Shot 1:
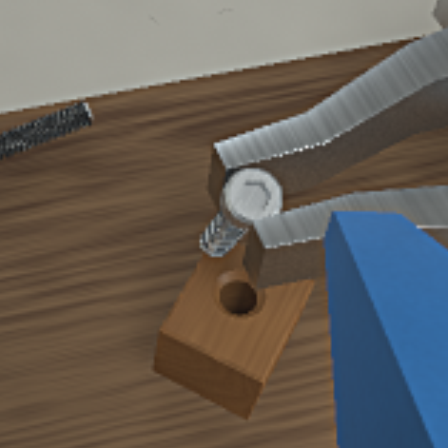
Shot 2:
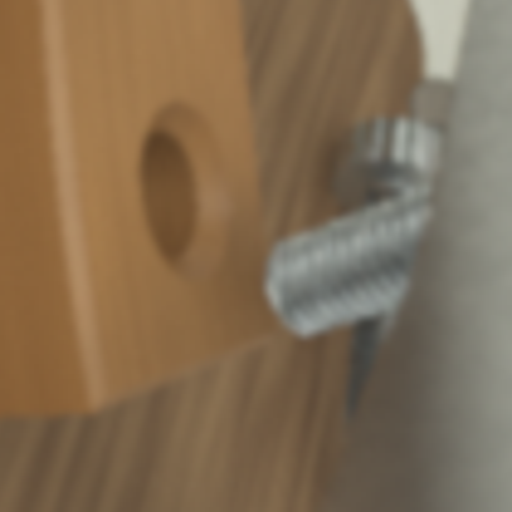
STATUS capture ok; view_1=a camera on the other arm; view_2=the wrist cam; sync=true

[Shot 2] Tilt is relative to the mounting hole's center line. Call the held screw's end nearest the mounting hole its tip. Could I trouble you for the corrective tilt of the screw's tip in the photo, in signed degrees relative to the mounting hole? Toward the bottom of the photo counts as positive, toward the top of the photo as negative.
-11°
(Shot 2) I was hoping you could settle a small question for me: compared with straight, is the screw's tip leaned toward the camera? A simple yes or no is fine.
No
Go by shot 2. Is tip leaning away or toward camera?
away
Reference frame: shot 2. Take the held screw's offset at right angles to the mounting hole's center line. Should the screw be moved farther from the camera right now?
No
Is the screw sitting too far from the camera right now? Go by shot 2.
Yes
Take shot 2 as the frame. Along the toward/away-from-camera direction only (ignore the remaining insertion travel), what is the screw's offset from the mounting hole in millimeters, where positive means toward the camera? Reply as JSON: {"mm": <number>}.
{"mm": -11}
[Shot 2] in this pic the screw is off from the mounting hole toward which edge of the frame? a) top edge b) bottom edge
b
